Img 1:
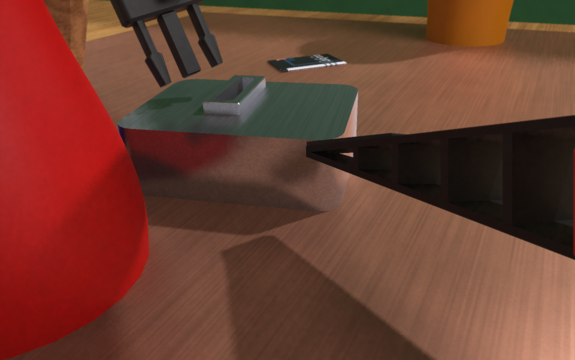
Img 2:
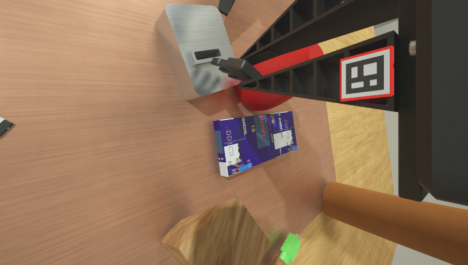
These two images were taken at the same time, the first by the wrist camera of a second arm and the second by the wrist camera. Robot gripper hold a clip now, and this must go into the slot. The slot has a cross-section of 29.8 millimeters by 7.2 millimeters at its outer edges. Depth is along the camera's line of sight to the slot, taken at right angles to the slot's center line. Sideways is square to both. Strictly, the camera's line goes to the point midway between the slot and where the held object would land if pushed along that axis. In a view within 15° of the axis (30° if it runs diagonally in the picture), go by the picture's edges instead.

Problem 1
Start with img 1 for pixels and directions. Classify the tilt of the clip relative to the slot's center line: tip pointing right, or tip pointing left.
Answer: right
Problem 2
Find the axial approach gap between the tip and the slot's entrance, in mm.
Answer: 5.9 mm
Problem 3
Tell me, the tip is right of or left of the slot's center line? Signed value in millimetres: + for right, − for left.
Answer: -16.1
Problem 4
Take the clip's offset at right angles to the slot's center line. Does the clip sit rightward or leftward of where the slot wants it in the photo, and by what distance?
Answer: Leftward, 16.1 mm
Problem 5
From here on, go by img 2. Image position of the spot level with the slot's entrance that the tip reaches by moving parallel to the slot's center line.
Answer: (217, 69)
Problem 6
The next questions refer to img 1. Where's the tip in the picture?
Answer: (192, 74)
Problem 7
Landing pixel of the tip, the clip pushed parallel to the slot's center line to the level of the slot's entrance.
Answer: (194, 90)
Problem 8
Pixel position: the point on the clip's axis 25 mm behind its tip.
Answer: (163, 10)
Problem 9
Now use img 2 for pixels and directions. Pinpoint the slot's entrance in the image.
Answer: (208, 54)
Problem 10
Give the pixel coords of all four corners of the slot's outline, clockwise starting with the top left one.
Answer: (193, 51), (218, 48), (221, 56), (196, 60)
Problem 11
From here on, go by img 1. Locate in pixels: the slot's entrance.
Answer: (236, 87)
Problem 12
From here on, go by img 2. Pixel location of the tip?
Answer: (221, 67)
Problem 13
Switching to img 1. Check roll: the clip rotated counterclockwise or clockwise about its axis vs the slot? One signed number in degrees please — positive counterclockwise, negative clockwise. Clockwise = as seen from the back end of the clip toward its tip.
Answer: -39.4
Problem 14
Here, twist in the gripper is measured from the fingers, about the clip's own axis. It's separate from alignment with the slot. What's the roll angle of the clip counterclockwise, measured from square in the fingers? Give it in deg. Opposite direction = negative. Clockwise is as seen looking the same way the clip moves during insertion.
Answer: -18.0
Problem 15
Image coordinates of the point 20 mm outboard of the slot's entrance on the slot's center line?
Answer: (232, 34)
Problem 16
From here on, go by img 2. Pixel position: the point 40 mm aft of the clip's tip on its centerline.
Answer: (252, 75)
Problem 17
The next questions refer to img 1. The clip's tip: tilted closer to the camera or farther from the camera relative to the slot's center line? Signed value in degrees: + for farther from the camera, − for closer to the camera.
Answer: -17.4
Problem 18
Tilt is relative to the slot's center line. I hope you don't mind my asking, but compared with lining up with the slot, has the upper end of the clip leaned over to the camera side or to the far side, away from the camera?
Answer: Far side
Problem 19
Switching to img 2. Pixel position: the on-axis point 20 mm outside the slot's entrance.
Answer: (222, 45)
